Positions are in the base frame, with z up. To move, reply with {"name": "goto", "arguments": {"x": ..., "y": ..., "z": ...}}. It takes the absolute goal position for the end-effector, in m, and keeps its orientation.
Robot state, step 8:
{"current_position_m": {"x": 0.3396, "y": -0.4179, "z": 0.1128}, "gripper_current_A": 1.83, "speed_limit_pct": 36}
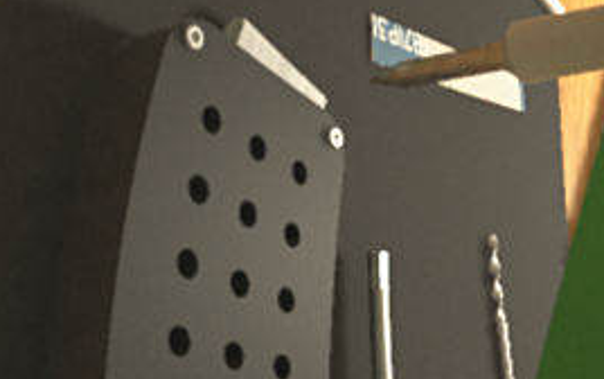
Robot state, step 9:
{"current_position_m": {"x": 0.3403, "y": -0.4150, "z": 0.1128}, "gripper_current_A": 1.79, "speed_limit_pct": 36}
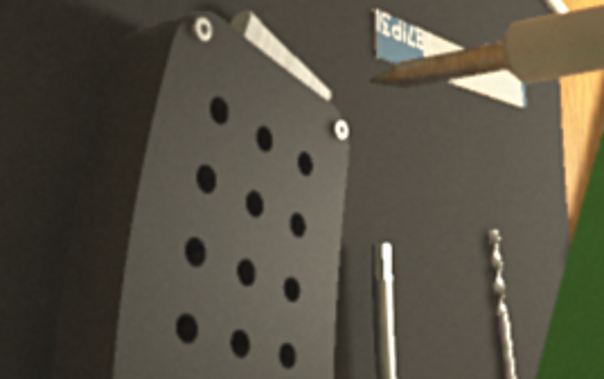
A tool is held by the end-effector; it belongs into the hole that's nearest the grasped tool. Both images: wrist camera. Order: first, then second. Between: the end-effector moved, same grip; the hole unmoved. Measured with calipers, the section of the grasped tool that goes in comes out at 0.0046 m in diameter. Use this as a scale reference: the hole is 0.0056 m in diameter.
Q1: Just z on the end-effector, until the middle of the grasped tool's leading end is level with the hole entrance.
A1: {"name": "goto", "arguments": {"x": 0.3403, "y": -0.4150, "z": 0.0759}}
